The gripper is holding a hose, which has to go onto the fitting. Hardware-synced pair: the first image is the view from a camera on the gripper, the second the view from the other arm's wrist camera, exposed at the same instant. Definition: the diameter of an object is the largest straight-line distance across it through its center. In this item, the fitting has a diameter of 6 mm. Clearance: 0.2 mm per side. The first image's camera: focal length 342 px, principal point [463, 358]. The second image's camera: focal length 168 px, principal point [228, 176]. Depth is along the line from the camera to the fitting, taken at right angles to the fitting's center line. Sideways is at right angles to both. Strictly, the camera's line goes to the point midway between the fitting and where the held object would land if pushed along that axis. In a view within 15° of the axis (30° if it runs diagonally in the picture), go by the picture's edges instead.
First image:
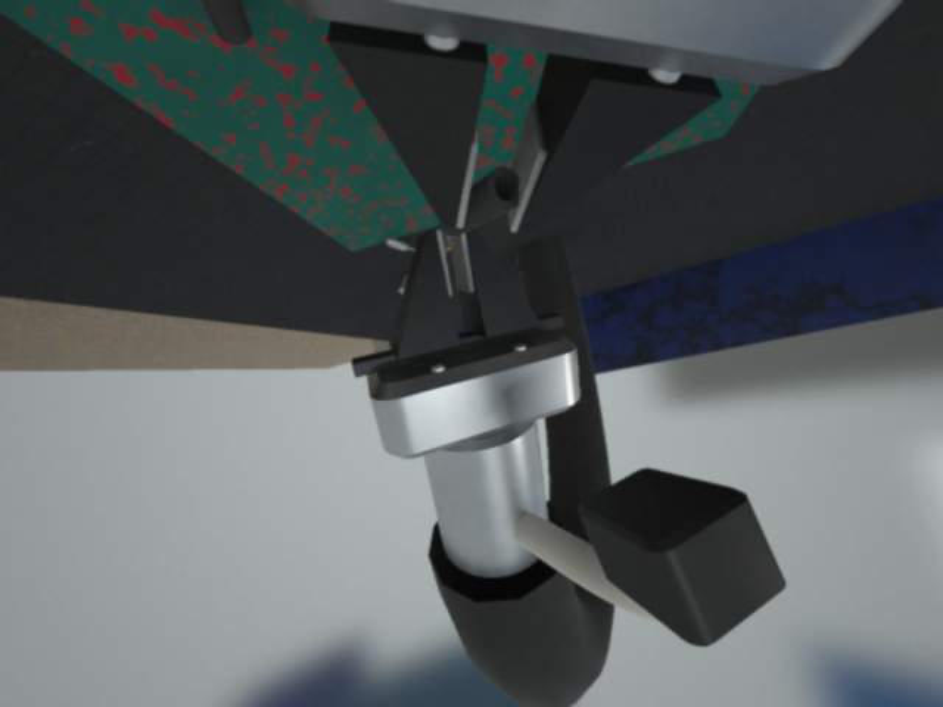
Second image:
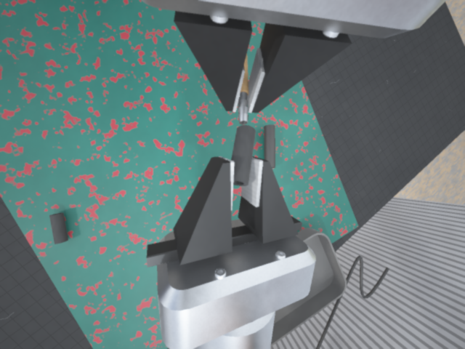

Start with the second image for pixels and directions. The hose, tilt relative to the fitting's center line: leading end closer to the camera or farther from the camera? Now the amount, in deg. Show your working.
If it were straight, the hose would be seen about 66° from end-on
It's seen about 56° from end-on
Its back end leans 66 - 56 = 10° closer to the camera, so its leading end points farther from the camera
Answer: Farther, 10°
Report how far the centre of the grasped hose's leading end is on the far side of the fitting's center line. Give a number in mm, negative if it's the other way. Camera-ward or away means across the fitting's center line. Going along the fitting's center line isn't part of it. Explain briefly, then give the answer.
The second image: leading end at [246, 130], fitting at [243, 122]
The first image: leading end at [453, 220], fitting at [454, 225]
Let g be the gap along the axis, d the offset away from the second image's camera, and s the offset to the right in the second image
s ≈ 1.4 mm
In the second image it looks 4.4 mm out along the axis: 0.9 g + 0.44 d = 4.4
In the first image it looks -1.3 mm across the axis (right is positive): -0.84 d - 0.54 s = -1.3
Solving: g = 4.6 mm, d = 0.6 mm
Answer: 0.6
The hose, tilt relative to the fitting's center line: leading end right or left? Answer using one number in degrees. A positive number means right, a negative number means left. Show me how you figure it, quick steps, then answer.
Leading end at [246, 130]
30 mm back along its center line: [238, 180]
If it were straight, that would be at [248, 183]
The difference has a component of 9.9 px left
At about 1.91 px/mm, that's 9.9 / 1.91 = 5.2 mm
Its back end leans asin(5.2 / 30) = 10° that way, so its leading end points right
Answer: 10
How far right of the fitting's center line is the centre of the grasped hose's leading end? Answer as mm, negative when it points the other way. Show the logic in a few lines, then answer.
Leading end at [246, 130], fitting at [243, 122]
Gap along the axis ≈ 4.6 mm
Pushed straight on, it lands at [245, 123]
Its miss has a component of 2.5 px right
Scale that way ≈ 1.77 px/mm
Offset = 2.5 / 1.77 = 1.4 mm
Answer: 1.4
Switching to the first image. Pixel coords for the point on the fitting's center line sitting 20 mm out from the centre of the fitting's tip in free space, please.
[469, 201]
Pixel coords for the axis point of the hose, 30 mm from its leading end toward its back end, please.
[502, 190]
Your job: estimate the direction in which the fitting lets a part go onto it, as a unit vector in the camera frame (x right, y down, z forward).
[-0.24, -0.01, 0.97]
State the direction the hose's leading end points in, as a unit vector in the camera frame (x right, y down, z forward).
[-0.46, -0.09, 0.88]
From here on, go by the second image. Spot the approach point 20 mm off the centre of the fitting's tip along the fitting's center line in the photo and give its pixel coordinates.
[244, 156]
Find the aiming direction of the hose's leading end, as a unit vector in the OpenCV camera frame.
[0.17, -0.94, 0.30]
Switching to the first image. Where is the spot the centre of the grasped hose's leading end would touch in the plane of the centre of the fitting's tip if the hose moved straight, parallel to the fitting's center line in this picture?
[450, 225]
